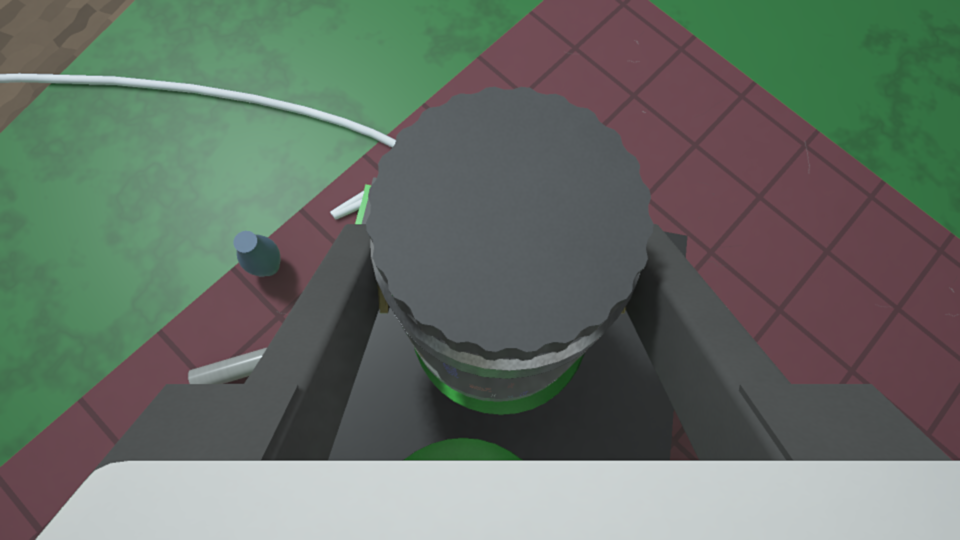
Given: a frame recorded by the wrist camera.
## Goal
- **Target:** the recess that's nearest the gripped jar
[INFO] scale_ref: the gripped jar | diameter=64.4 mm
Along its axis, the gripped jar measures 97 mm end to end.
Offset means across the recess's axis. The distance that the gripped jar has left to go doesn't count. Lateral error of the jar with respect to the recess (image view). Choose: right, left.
Left
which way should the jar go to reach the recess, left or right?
right
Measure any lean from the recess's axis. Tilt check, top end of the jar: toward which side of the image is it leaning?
Left
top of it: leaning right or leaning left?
left
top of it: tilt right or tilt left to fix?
right
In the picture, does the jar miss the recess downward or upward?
It misses upward in the picture.
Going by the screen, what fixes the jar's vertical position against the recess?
Bring it lower
